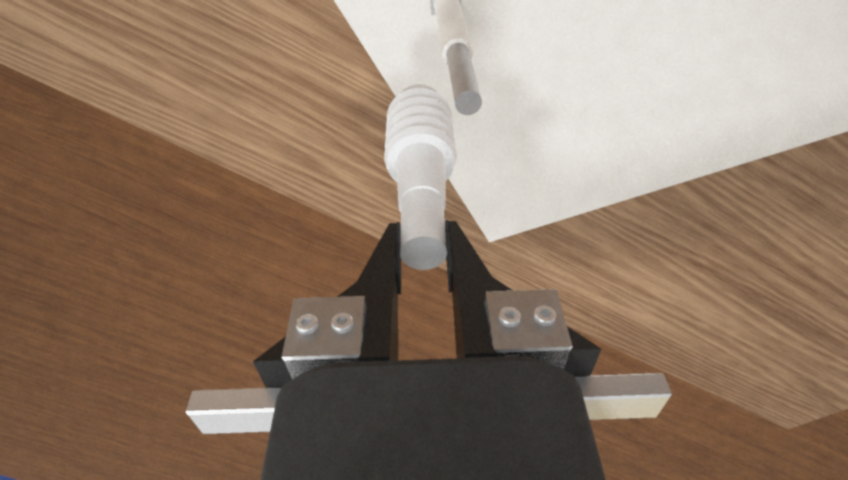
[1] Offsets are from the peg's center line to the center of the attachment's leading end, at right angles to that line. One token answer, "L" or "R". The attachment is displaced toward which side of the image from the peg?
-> L

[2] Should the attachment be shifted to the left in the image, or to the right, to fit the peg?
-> It should be shifted to the right.
